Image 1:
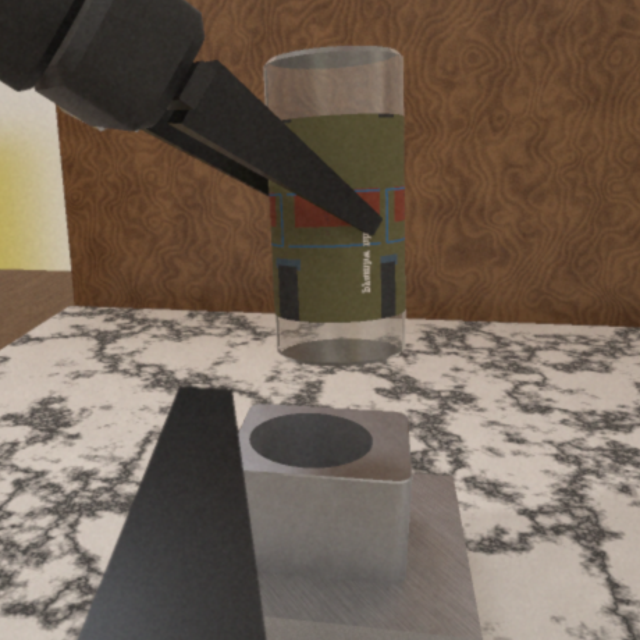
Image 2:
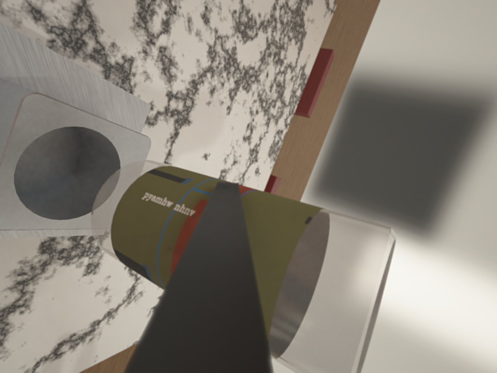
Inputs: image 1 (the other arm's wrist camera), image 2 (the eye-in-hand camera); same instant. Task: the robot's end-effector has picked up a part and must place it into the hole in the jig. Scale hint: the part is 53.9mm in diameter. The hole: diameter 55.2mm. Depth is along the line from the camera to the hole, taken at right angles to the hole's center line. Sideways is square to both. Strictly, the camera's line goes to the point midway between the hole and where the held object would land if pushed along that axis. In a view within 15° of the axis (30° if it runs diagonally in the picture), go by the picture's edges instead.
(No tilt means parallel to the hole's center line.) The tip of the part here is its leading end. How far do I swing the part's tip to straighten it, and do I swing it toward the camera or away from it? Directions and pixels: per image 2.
5.1°, toward the camera
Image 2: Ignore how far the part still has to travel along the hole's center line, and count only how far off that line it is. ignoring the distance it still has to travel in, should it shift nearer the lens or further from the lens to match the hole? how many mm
nearer the lens, 12.4 mm
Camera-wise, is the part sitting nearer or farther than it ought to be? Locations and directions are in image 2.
farther
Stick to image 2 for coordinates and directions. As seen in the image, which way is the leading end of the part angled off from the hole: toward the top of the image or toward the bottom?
bottom
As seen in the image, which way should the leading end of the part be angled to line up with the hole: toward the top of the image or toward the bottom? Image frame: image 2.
top
